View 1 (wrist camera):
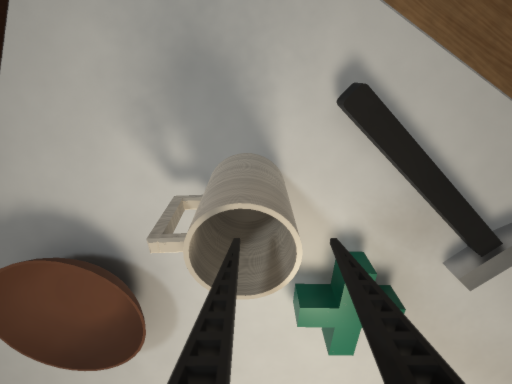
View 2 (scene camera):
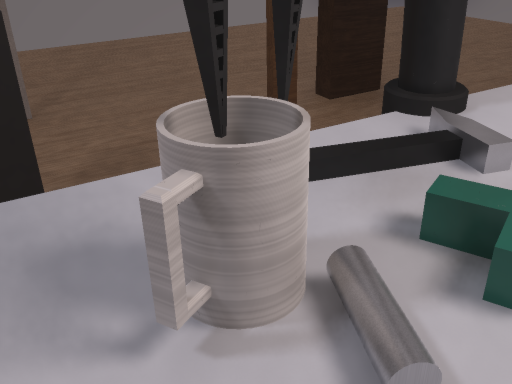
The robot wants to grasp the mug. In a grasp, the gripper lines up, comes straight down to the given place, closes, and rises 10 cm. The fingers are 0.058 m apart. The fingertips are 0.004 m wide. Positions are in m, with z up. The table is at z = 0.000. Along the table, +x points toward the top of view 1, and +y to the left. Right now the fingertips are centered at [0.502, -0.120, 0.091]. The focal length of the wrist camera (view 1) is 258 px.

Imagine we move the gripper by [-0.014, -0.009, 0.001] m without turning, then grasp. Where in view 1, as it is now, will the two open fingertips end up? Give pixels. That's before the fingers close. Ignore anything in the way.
[253, 259] and [340, 259]

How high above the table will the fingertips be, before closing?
0.092 m

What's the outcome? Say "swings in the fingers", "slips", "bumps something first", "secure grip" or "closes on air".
secure grip

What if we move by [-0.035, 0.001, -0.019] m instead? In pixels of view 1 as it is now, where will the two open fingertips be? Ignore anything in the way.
[241, 263] and [316, 263]

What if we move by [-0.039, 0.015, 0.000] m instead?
[220, 286] and [302, 286]

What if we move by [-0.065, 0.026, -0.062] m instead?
[218, 257] and [278, 257]

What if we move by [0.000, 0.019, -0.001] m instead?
[211, 240] and [301, 240]
